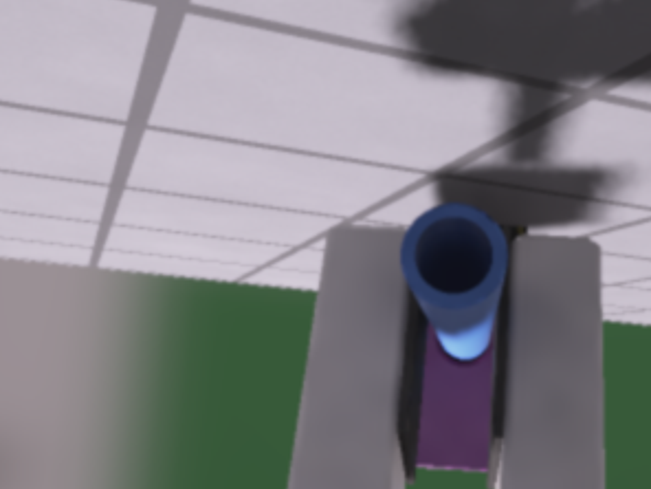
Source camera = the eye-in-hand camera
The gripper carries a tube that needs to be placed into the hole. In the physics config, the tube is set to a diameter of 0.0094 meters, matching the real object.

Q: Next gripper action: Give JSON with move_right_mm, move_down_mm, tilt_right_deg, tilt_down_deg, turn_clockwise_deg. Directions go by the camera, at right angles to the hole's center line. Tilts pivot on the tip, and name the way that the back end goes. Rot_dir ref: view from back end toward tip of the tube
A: {"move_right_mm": -0.2, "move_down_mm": 0.1, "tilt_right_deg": 0, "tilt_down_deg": 0, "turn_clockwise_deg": 0}
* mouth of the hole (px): (464, 336)
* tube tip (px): (465, 333)
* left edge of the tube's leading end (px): (440, 333)
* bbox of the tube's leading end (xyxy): [440, 308, 490, 358]
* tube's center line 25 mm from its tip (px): (463, 321)
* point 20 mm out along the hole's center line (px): (463, 329)
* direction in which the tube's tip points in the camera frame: [0.01, 0.15, 0.99]
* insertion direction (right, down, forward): [0.01, 0.15, 0.99]
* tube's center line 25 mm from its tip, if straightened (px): (464, 321)
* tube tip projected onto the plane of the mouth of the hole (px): (465, 336)
